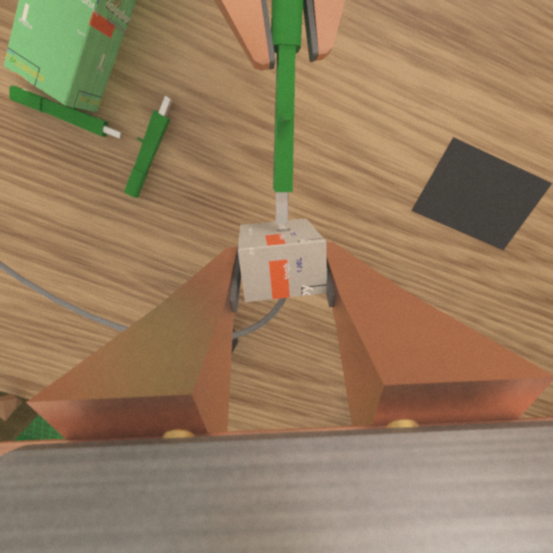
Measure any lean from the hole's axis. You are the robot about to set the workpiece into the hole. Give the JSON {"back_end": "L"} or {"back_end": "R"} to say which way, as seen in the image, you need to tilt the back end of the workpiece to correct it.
{"back_end": "L"}

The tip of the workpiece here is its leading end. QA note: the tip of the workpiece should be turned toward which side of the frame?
Right

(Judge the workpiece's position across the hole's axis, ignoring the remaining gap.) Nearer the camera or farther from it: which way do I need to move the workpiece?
Farther from it.

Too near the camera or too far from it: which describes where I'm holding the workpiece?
Too near the camera.
